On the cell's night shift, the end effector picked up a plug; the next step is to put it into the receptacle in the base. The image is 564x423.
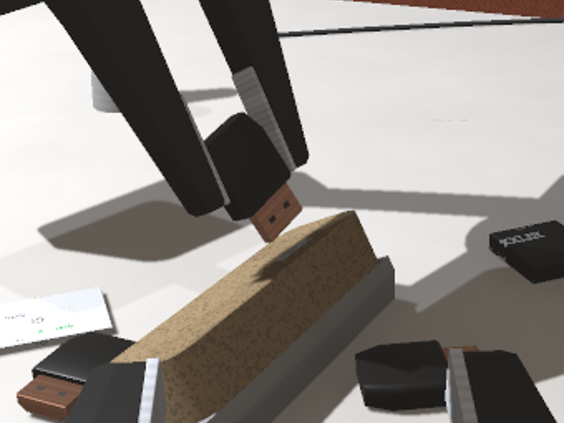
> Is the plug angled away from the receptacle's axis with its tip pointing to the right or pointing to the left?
right
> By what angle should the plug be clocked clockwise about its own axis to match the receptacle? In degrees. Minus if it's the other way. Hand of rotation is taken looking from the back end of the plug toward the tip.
-11
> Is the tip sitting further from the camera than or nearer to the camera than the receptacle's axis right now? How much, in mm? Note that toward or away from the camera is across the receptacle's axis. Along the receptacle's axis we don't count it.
Can't tell exactly from this view: somewhere between 4.0 mm nearer and 6.0 mm further. I'd look again from closer, or from another side.
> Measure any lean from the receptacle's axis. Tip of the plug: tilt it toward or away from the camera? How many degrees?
Toward, 9°
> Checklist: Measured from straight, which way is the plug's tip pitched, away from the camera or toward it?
The tip is pitched 9° away from the camera.
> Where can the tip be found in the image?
(282, 227)
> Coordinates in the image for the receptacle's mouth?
(293, 249)
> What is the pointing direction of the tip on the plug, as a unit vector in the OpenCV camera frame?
[0.51, 0.79, 0.34]
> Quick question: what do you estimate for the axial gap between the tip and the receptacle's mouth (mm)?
6.4 mm
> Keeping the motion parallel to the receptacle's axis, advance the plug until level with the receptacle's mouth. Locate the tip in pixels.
(293, 249)
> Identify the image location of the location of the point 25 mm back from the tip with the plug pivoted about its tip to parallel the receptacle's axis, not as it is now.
(239, 136)
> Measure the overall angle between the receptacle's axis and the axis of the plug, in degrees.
12°
